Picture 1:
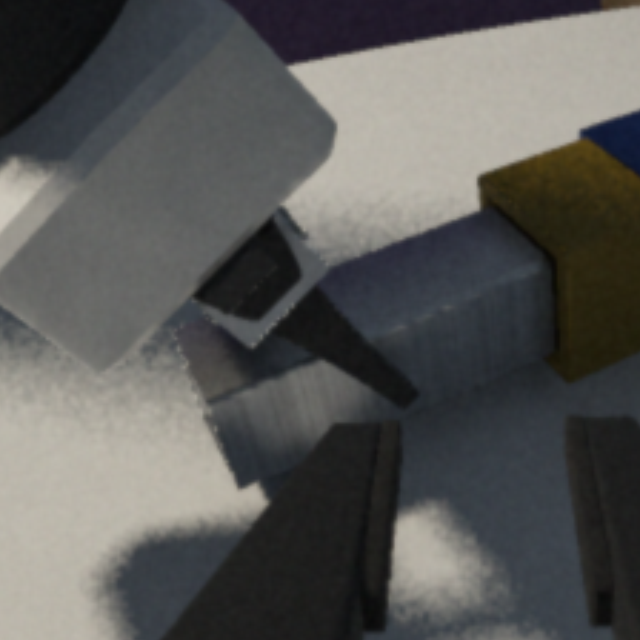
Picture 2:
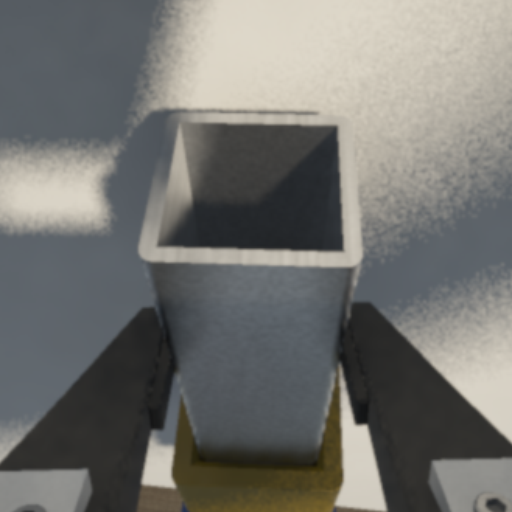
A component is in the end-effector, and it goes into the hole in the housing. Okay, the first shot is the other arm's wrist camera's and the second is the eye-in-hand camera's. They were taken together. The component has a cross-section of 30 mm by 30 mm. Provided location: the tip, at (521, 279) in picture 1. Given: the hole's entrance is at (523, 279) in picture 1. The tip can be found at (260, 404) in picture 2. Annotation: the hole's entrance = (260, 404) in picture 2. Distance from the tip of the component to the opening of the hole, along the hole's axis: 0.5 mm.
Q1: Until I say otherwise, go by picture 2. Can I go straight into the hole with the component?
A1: Yes. It's lined up and straight, so push it straight in.
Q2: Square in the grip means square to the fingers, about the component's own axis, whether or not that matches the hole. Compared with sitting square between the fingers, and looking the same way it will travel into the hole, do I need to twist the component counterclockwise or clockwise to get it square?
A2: counterclockwise
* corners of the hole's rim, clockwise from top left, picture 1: (489, 202), (553, 260), (556, 357), (497, 295)
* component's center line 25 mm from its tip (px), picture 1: (433, 315)
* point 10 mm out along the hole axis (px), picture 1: (488, 293)
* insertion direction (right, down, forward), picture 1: [0.87, -0.37, 0.33]
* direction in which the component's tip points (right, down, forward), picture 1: [0.87, -0.37, 0.33]
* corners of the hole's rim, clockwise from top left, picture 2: (208, 351), (316, 354), (318, 464), (197, 459)
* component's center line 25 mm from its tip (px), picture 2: (259, 362)
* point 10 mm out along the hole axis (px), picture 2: (259, 389)
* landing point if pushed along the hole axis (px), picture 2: (260, 404)
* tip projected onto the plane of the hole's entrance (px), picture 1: (522, 278)
